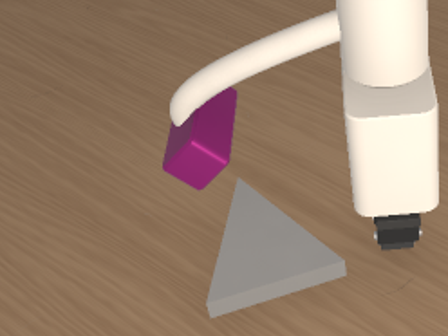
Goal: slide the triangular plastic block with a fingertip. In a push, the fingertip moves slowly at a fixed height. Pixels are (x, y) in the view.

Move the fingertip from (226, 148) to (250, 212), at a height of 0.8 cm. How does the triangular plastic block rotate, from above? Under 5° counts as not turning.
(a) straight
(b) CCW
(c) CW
a
